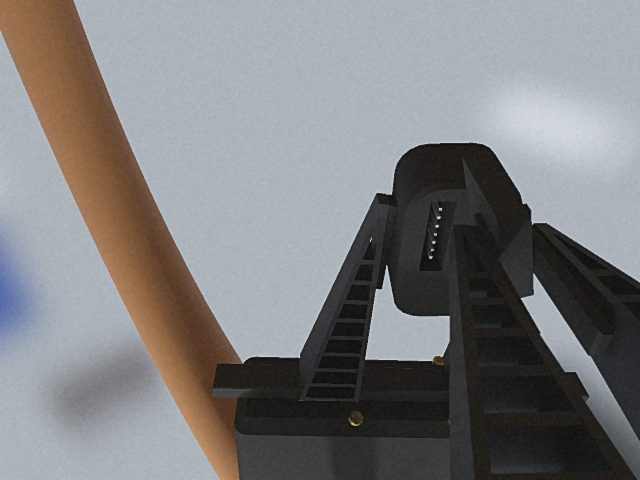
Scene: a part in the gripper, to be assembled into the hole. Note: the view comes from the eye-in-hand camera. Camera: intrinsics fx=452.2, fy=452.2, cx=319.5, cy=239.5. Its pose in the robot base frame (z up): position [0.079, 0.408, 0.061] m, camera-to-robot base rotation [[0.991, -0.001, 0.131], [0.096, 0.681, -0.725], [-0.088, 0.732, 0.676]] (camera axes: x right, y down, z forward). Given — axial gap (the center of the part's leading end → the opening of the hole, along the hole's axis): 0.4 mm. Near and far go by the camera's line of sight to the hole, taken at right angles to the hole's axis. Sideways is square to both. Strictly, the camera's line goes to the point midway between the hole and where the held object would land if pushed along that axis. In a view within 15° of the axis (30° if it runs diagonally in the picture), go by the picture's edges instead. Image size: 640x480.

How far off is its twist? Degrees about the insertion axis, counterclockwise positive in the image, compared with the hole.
+18
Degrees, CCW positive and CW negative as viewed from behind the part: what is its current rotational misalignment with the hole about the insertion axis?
18°
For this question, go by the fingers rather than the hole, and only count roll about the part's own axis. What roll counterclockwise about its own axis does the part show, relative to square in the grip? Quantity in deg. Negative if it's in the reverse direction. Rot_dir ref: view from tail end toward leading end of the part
18
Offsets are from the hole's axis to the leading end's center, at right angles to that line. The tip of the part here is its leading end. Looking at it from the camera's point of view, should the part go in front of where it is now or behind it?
behind
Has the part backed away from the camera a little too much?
No
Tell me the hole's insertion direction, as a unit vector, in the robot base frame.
[0.08, -1.00, 0.05]
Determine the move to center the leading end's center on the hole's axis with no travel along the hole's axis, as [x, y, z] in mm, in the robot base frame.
[-5.6, 0.2, 14.1]
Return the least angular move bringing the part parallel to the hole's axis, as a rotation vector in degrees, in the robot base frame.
[0, 0, 2]
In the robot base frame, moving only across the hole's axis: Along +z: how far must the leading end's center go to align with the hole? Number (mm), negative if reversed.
14.1
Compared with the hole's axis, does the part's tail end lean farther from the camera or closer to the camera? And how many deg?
1° farther
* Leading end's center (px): (478, 191)
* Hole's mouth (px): (436, 238)
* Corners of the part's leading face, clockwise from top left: (461, 155), (486, 148), (493, 222), (472, 228)
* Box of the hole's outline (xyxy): [418, 201, 457, 271]
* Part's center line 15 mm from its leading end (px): (503, 235)
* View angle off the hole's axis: 42°
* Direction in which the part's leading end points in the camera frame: [-0.05, -0.65, 0.76]
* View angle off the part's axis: 40°
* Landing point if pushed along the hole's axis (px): (478, 190)
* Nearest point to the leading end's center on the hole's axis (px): (437, 239)
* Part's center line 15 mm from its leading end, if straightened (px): (501, 235)
